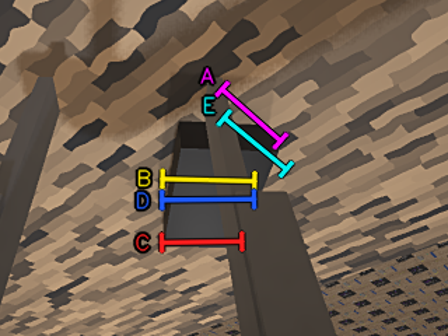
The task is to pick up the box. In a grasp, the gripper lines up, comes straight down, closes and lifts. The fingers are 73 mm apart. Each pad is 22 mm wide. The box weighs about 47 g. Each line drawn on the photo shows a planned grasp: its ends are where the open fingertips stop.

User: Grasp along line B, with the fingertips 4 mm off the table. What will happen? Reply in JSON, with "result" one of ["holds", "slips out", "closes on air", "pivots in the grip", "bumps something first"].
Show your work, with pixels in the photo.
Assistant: Open fingertips: [162, 178] and [254, 181]
Way in: clear.
The fingers overlap it by 21 mm from their tips.
Width at the pads: 63 mm
Once gripped, the pads press on it head-on.
Weight: about 47 g
Center of mass: [211, 191], 2 mm horizontally from the middle of where it's gripped
The pads can hold that.
Answer: {"result": "holds"}
